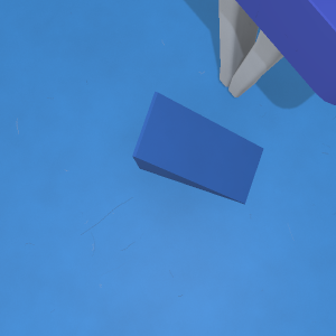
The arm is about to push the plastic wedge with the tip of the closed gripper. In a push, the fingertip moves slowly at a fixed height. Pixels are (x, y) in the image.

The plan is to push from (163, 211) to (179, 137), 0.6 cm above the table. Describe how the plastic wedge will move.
It slides, and turns clockwise by about 35° (seen from above).
